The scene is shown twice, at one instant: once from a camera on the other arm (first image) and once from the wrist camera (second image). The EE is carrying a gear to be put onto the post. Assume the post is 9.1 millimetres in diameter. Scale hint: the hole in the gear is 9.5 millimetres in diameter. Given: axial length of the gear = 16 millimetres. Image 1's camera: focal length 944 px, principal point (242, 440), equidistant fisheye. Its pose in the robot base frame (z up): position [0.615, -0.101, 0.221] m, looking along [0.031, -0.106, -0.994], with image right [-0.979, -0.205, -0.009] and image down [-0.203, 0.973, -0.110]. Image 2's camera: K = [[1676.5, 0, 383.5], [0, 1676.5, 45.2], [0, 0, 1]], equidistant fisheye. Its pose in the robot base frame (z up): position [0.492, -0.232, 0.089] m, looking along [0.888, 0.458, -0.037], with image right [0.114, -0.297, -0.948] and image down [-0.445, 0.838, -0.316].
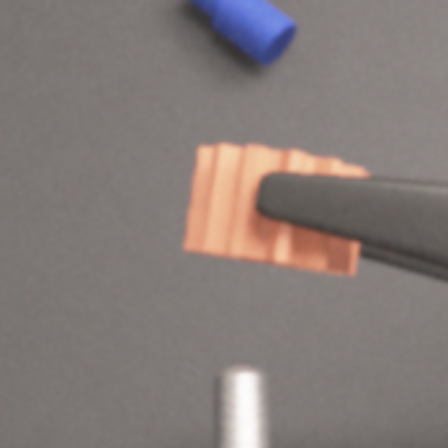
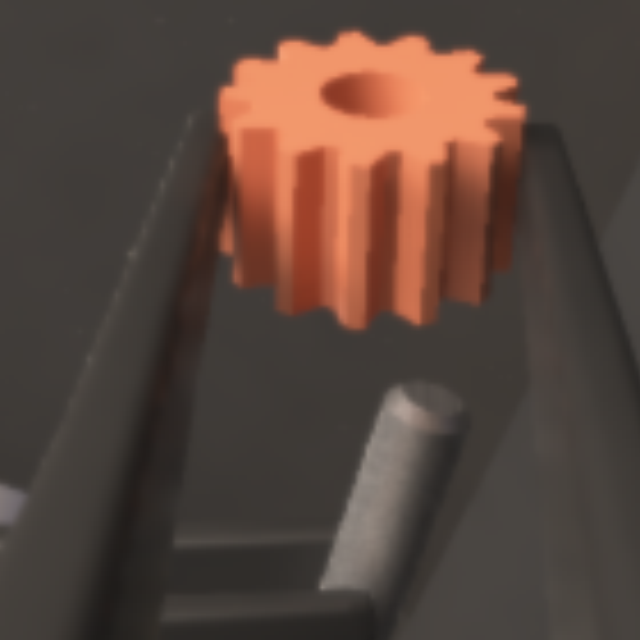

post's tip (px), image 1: (241, 369)
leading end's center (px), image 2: (367, 248)
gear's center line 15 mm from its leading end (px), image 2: (372, 104)
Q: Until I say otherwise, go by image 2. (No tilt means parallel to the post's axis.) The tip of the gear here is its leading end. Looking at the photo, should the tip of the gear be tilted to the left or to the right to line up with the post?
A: To the left.
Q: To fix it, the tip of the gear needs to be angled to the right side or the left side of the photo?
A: It needs to be angled to the left side.
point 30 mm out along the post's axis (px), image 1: (240, 197)
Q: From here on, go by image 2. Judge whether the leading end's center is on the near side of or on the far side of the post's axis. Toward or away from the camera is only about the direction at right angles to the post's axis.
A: near side
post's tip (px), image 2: (432, 398)
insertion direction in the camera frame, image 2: [-0.28, 0.92, 0.26]
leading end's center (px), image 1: (268, 262)
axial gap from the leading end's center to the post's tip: 15.3 mm
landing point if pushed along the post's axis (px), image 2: (322, 387)
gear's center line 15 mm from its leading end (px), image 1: (282, 168)
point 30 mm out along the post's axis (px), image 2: (527, 124)
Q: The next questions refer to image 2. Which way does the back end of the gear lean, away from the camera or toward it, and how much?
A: Toward the camera, 10 degrees.
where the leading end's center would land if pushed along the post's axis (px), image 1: (269, 358)
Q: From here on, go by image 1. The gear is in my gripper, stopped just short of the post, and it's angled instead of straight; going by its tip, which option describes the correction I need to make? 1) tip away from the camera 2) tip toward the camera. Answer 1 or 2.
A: 2
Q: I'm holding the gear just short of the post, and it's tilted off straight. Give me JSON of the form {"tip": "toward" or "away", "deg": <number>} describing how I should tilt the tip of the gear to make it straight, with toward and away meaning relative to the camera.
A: {"tip": "toward", "deg": 14}
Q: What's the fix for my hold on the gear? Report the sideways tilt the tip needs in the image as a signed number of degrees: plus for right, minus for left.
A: 9°
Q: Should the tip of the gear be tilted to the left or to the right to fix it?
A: The tip should be tilted to the right.
